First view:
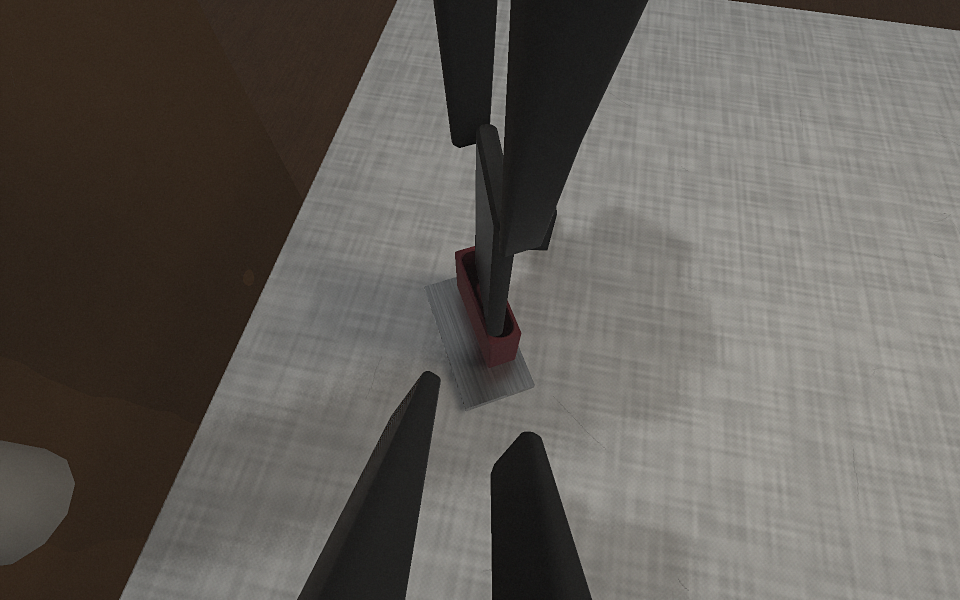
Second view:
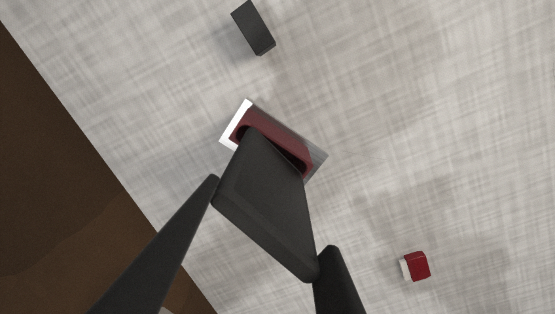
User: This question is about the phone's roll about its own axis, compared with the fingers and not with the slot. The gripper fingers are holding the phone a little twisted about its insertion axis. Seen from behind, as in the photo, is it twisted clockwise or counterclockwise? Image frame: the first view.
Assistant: Clockwise

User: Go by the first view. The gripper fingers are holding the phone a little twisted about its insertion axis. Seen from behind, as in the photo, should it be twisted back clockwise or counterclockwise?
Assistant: Counterclockwise

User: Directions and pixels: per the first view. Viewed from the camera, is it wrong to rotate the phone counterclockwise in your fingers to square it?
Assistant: No

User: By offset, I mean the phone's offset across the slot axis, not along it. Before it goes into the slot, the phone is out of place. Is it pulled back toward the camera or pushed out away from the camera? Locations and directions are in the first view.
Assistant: Pulled back

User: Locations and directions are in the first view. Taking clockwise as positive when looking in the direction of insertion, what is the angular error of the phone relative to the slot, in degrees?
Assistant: 11°

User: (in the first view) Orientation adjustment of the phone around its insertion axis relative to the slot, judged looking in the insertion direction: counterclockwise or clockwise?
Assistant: counterclockwise

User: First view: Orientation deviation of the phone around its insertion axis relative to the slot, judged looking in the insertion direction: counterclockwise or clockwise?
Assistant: clockwise

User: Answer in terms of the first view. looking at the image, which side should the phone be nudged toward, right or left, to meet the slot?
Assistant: left

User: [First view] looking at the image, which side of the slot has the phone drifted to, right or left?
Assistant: right

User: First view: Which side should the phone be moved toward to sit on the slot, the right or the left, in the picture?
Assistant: left
